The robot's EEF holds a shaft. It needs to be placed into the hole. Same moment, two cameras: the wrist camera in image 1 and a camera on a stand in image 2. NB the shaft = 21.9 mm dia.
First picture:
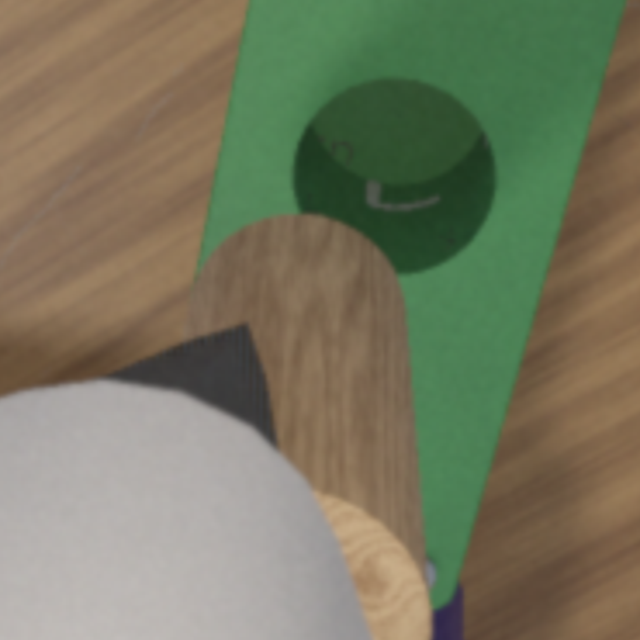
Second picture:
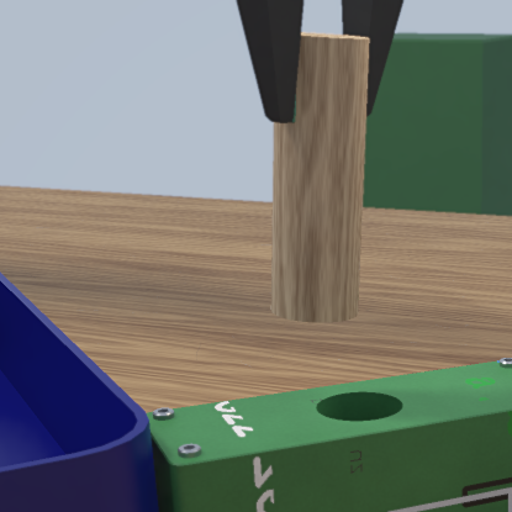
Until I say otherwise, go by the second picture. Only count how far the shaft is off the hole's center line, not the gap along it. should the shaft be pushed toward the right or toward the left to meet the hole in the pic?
toward the right
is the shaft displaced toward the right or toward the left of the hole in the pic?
toward the left
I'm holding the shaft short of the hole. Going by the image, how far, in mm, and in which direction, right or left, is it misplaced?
10.4 mm, left
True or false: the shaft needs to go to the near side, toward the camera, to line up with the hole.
True
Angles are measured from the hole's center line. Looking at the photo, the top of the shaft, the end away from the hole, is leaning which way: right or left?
right
